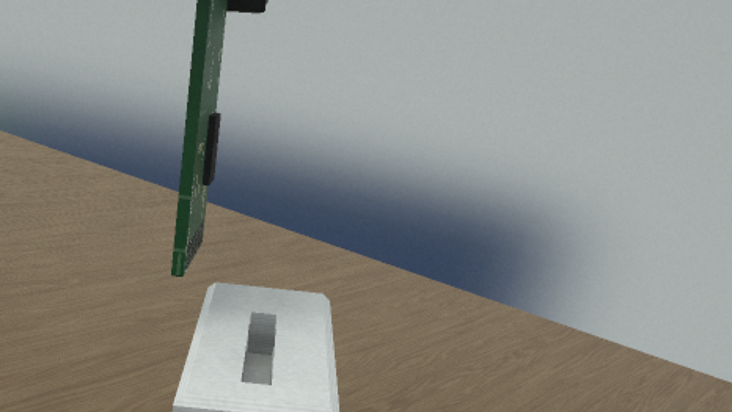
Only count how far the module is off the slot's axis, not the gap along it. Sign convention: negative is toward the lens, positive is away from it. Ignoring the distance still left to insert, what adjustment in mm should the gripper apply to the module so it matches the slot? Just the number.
-17.9

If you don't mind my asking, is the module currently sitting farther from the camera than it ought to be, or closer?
farther

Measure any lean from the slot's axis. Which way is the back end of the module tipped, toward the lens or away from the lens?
Away from the lens

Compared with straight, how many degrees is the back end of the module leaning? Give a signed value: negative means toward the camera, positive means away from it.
+3.2°

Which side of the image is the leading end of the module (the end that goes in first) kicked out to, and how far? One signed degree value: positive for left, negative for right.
1.5°

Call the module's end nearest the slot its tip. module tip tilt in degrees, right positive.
-1.5

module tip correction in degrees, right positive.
1.5

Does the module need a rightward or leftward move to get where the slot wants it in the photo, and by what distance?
Rightward, 10.6 mm
